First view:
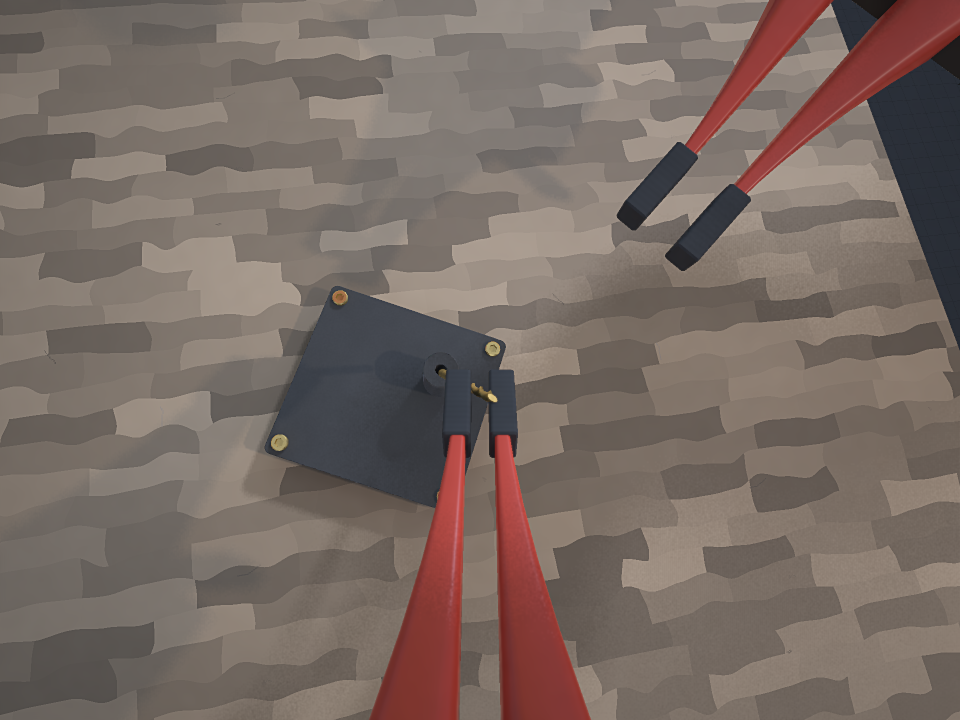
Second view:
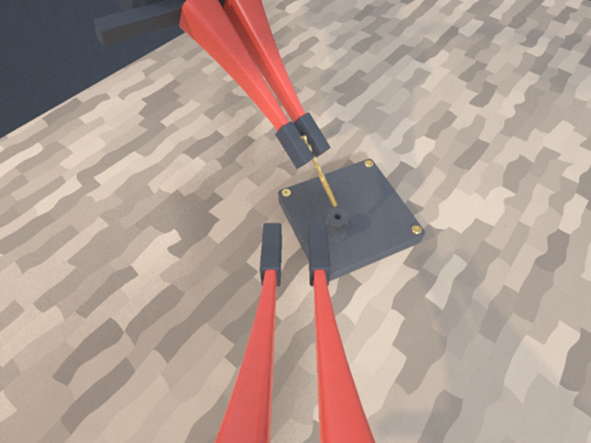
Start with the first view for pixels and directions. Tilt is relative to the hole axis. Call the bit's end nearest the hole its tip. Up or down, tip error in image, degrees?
Up 18°
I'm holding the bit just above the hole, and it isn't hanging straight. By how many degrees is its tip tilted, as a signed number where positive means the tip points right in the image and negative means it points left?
-12°
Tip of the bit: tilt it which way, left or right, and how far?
12° to the right
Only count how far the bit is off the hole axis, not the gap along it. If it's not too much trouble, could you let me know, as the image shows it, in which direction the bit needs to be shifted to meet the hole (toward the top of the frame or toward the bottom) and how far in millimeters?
Toward the top of the frame, 3.4 mm
